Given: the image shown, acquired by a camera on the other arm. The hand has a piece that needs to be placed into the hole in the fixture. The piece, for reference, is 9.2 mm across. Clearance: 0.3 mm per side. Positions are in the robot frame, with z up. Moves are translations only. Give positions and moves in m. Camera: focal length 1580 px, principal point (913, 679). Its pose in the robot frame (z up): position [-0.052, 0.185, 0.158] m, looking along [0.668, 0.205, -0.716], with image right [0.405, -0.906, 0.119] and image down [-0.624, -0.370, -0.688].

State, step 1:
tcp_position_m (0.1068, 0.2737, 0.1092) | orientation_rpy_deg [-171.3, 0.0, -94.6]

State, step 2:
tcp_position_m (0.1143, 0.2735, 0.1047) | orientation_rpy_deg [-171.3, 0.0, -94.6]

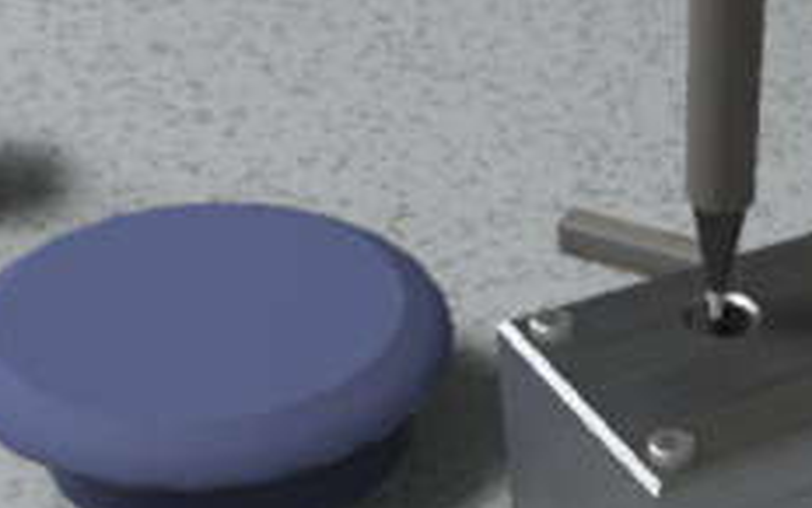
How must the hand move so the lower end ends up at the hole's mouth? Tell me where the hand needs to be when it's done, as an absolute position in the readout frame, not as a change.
(0.1157, 0.2736, 0.1043)
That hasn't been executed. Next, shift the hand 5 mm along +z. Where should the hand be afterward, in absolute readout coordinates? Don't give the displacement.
(0.1143, 0.2735, 0.1097)
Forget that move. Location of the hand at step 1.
(0.1068, 0.2737, 0.1092)
